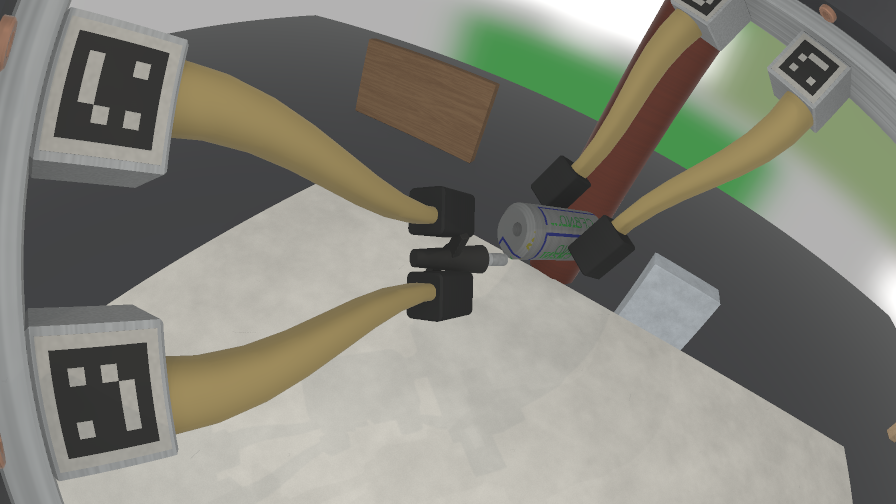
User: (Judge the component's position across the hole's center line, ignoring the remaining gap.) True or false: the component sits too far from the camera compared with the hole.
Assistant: True
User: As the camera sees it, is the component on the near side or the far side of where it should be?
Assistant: the far side
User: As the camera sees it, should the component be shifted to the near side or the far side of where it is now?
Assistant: the near side
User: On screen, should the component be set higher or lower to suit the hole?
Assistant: higher
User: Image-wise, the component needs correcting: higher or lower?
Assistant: Higher
